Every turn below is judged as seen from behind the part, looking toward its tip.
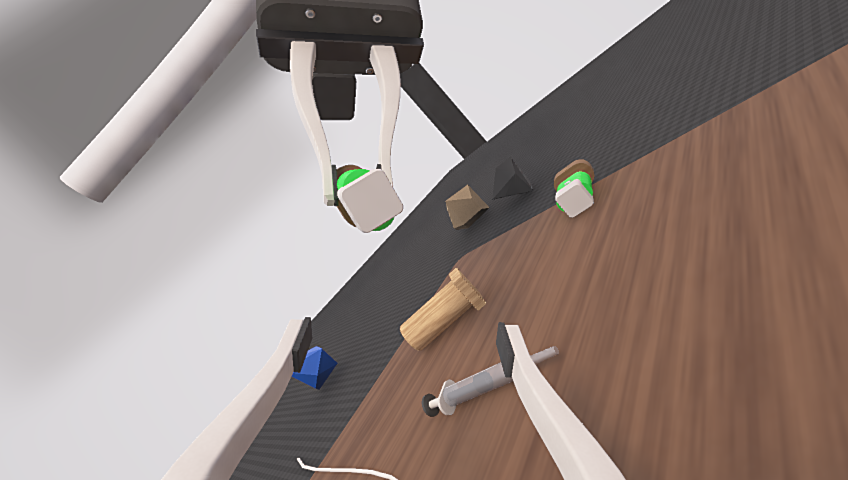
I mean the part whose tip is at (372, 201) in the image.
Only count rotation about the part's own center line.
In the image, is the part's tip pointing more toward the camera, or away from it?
Toward
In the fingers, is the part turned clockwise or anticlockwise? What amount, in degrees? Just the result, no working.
29° clockwise
